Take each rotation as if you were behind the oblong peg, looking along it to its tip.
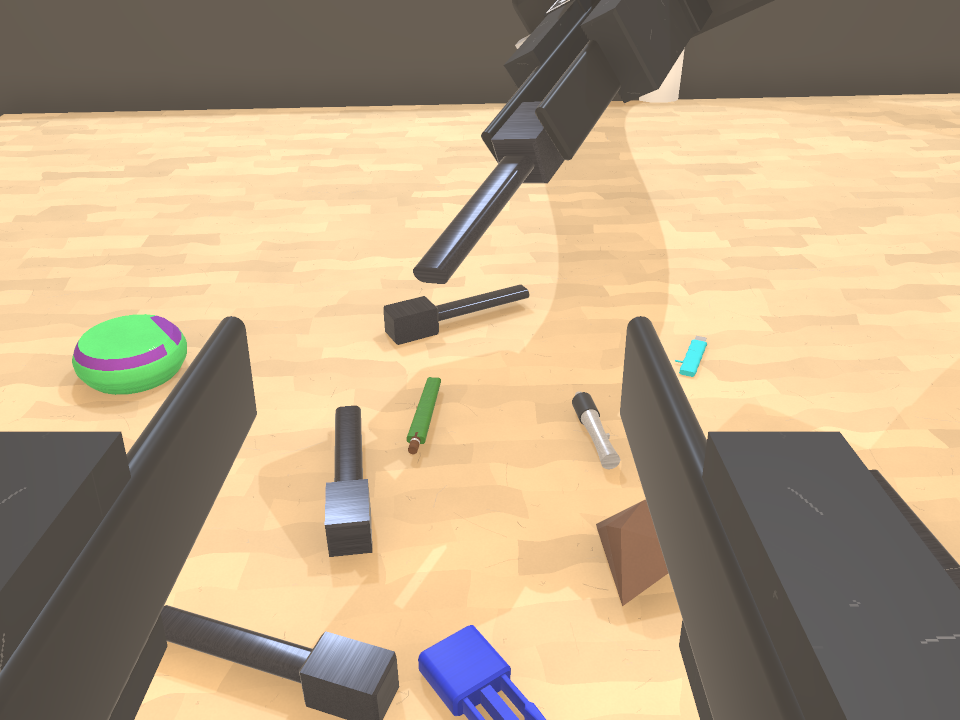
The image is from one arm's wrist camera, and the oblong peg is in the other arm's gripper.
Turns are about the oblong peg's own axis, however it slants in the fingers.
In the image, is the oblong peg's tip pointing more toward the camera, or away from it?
toward
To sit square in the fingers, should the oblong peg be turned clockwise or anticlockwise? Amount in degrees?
clockwise, 19 deg
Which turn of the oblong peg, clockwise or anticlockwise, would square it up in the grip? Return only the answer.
clockwise
